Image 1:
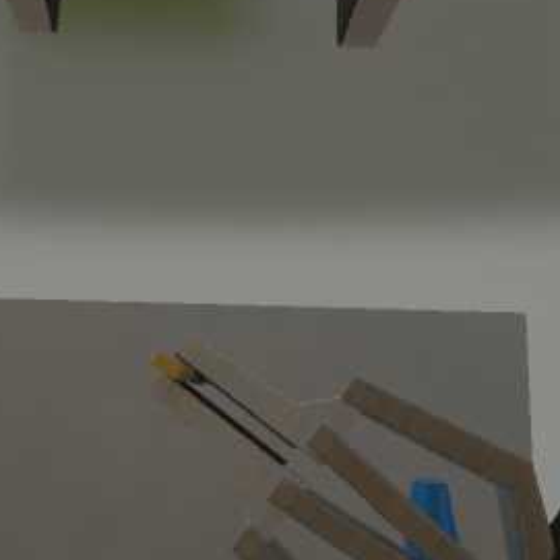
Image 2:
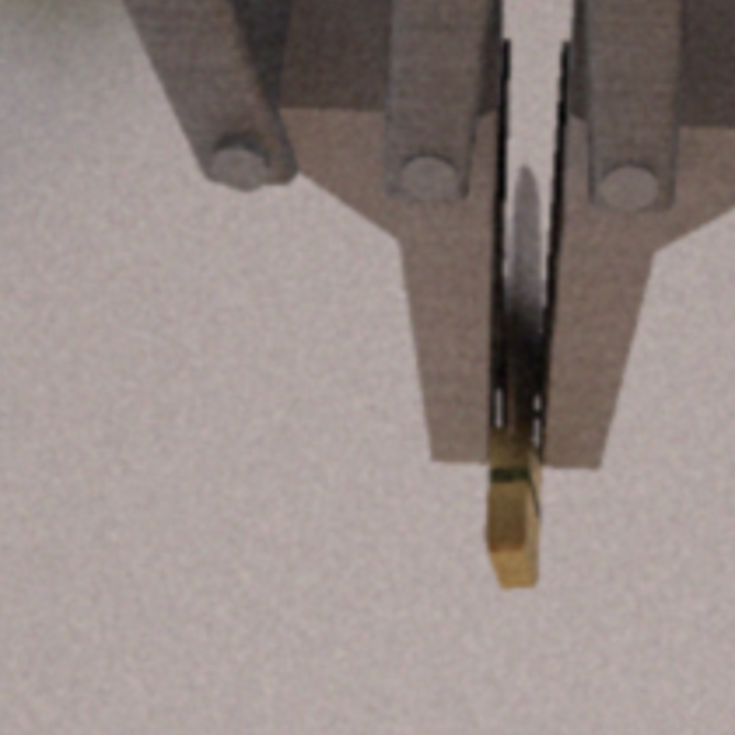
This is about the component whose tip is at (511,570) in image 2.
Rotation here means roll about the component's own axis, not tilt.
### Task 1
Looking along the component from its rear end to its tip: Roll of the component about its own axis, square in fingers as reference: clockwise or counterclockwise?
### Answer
Clockwise

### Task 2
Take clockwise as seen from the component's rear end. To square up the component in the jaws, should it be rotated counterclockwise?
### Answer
Yes

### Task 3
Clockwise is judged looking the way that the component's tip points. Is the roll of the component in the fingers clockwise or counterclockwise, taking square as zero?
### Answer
Clockwise

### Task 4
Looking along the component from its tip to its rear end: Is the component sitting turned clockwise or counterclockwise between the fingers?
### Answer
Counterclockwise
